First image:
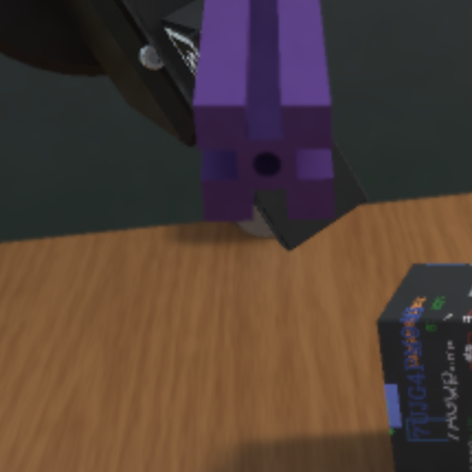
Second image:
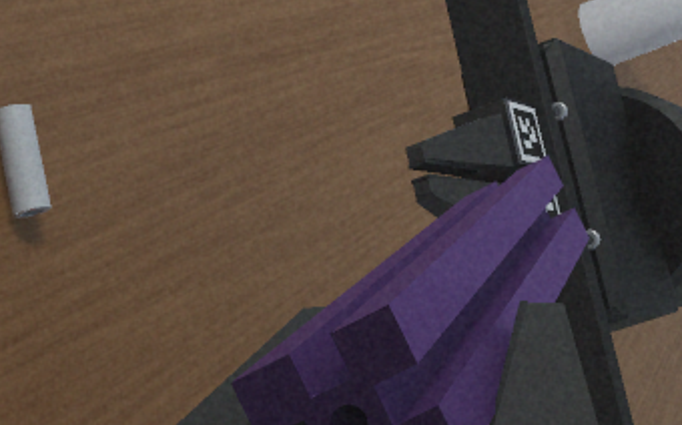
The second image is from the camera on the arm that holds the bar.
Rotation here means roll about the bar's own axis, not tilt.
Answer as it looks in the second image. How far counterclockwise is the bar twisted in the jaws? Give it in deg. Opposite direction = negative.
25
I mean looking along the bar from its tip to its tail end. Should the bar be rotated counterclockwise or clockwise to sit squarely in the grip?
counterclockwise
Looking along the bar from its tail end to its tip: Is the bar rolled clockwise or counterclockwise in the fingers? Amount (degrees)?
counterclockwise, 25 degrees
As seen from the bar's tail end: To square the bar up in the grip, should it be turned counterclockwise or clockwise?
clockwise
